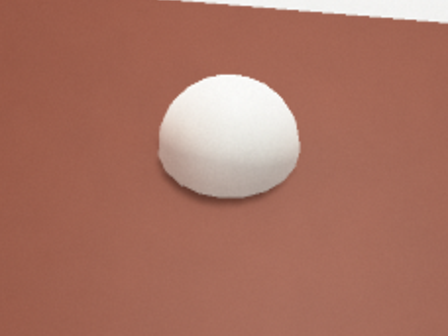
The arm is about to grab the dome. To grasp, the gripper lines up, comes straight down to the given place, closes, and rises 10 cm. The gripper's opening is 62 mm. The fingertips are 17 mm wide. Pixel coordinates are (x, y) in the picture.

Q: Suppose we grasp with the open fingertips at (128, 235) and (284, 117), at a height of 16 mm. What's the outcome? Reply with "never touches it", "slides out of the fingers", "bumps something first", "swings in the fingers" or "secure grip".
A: bumps something first
